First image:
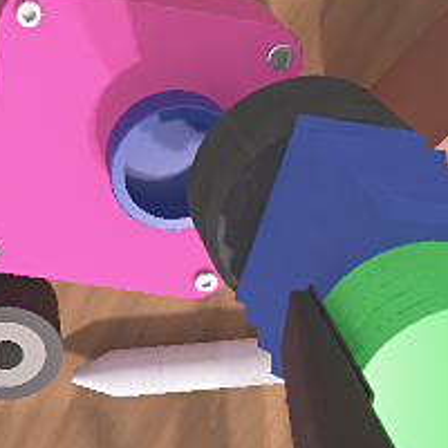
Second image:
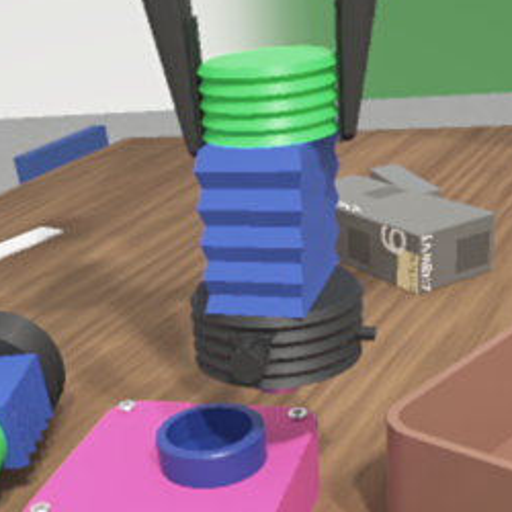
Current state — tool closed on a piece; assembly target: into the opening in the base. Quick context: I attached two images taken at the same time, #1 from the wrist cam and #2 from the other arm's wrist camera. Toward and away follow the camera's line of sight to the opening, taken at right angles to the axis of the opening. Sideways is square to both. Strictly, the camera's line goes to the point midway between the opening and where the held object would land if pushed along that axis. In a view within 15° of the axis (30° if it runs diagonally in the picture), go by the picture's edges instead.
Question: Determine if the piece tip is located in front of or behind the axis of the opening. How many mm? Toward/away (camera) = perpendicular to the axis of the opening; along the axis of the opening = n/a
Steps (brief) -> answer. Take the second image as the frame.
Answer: The second image: tip at (278, 382), opening at (209, 428)
The first image: tip at (279, 162), opening at (178, 171)
Let g be the gap along the axis, d the offset away from the second image's camera, and s the offset to the right in the second image
s ≈ 17.9 mm
In the second image it looks 8.4 mm out along the axis: 0.88 g + 0.48 d - 0.02 s = 8.4
In the first image it looks 5.9 mm out along the axis: 0.45 g - 0.86 d + 0.23 s = 5.9
Solving: g = 8.6 mm, d = 2.4 mm
=> behind, 2.4 mm
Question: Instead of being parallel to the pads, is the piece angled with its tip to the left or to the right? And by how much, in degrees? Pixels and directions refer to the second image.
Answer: left, 3°
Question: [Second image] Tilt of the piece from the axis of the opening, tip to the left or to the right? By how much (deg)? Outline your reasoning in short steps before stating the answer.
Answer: Tip at (278, 382)
50 mm back along its center line: (271, 157)
If it were straight, that would be at (260, 158)
The difference has a component of 11.0 px to the right
At about 4.96 px/mm, that's 11.0 / 4.96 = 2.2 mm
Its back end leans asin(2.2 / 50) = 3° that way, so its tip points to the left
=> left, 3°
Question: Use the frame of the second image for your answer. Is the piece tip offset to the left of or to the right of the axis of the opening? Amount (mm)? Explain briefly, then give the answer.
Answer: Tip at (278, 382), opening at (209, 428)
Gap along the axis ≈ 8.7 mm
Pushed straight in, it lands at (281, 414)
Its miss has a component of 73.4 px to the right
Scale that way ≈ 4.11 px/mm
Offset = 73.4 / 4.11 = 17.9 mm
=> right, 17.9 mm
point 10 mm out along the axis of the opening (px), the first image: (187, 193)
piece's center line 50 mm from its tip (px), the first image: (391, 308)
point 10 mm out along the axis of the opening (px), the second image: (203, 391)
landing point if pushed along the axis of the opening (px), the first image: (268, 144)
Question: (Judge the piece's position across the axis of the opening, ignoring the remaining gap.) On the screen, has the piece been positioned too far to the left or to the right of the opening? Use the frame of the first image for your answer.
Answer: It has been positioned too far to the right.
